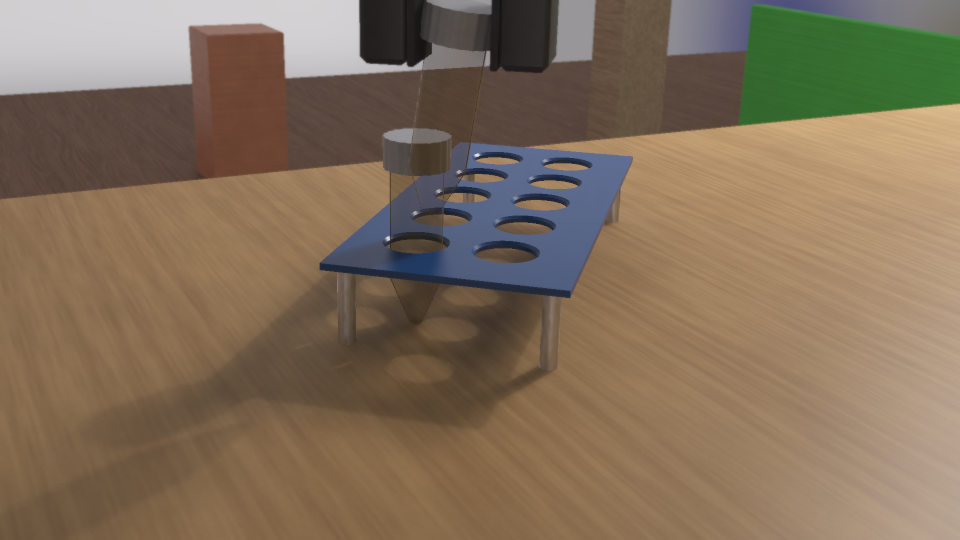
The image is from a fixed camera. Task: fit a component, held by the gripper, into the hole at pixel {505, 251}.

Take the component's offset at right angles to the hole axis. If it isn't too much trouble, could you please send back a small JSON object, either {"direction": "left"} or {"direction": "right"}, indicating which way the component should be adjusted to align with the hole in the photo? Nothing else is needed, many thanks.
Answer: {"direction": "right"}

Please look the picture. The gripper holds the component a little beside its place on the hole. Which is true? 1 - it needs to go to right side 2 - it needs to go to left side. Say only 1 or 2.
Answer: 1

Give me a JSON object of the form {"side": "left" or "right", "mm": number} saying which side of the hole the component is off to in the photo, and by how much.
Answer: {"side": "left", "mm": 20.9}

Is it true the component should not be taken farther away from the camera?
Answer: No

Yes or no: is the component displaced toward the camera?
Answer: Yes

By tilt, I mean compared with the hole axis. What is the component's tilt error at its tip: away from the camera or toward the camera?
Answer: The tip is off by 3° away from the camera.

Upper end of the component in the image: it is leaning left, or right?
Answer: right

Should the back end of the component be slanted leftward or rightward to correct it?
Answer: It should be slanted leftward.
